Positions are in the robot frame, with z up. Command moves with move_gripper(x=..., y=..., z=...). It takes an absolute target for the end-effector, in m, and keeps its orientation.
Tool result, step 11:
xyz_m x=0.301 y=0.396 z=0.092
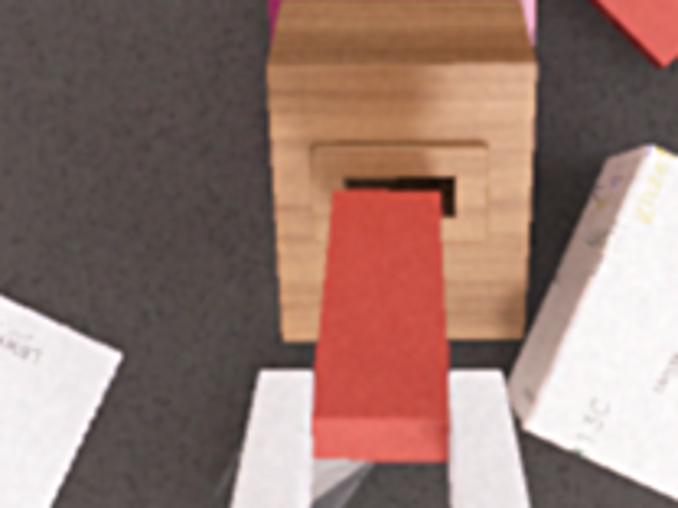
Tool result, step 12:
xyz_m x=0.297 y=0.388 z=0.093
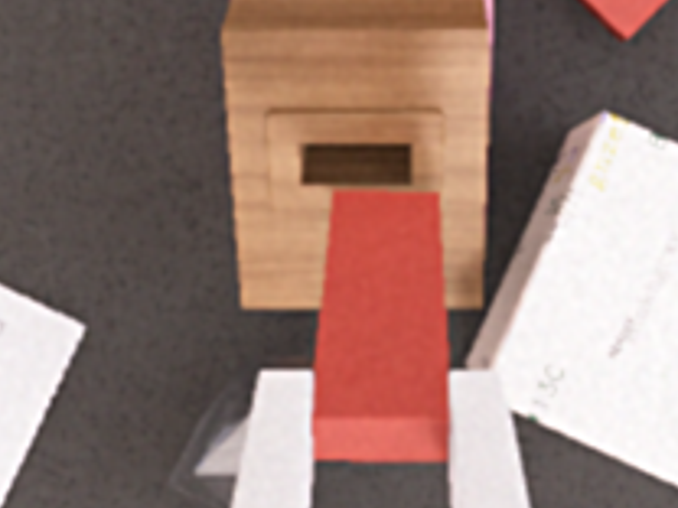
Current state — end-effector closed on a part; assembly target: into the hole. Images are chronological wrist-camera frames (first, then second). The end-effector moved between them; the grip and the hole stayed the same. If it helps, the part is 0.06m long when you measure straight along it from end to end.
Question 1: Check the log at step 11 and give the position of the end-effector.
x=0.301 y=0.396 z=0.092
